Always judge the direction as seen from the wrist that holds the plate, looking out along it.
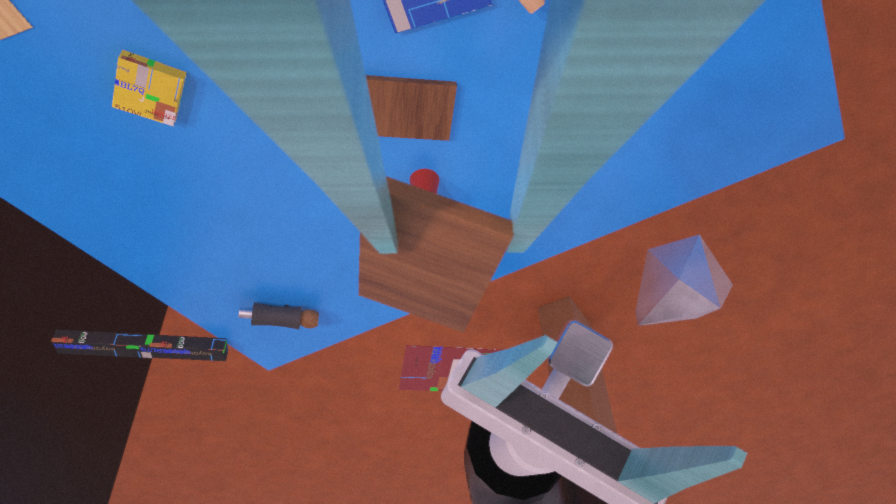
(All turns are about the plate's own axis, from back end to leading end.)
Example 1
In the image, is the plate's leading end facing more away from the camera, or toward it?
away

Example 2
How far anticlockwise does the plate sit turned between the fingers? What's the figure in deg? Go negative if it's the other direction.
-18

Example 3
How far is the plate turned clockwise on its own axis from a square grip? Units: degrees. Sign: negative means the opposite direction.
+18
